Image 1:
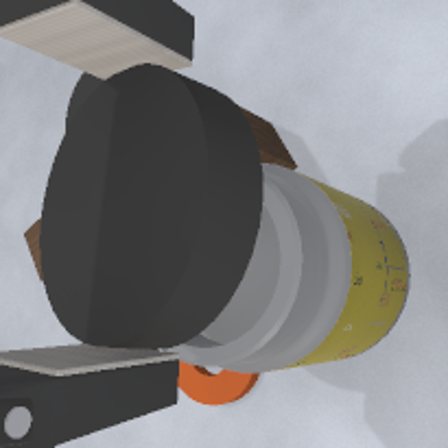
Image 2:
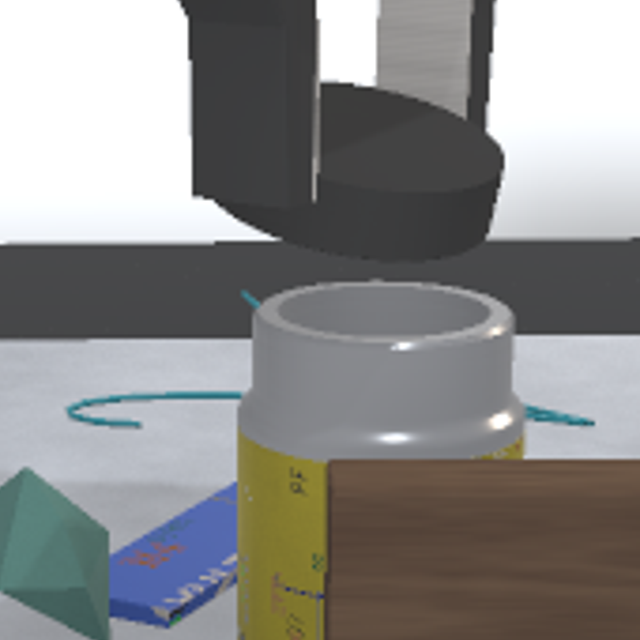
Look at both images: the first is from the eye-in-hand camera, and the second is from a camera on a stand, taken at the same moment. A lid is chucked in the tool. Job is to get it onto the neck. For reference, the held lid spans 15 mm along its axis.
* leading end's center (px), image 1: (161, 217)
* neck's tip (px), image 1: (201, 261)
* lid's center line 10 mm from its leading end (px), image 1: (125, 208)
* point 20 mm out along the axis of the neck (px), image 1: (154, 255)
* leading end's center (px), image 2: (346, 200)
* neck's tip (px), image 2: (383, 310)
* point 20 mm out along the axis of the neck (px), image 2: (385, 215)
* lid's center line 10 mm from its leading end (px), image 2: (355, 154)
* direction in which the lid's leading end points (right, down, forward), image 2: [-0.15, 0.84, 0.51]
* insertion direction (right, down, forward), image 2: [0.01, 0.93, 0.36]
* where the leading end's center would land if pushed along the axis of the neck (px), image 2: (343, 315)
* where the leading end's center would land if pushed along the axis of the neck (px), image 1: (218, 229)
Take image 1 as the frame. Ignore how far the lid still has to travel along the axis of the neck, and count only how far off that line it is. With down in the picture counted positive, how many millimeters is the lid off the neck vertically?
-9.1 mm
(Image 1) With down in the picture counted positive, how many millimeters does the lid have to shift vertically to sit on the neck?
9.1 mm
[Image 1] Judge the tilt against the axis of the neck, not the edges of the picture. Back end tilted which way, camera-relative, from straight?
Away from the camera.
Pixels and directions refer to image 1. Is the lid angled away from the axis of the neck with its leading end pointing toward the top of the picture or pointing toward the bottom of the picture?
down
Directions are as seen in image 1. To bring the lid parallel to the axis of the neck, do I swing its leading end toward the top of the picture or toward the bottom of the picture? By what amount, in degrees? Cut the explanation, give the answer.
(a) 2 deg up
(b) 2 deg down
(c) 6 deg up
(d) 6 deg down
a
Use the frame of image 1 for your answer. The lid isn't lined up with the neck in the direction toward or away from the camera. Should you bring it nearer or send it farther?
Farther
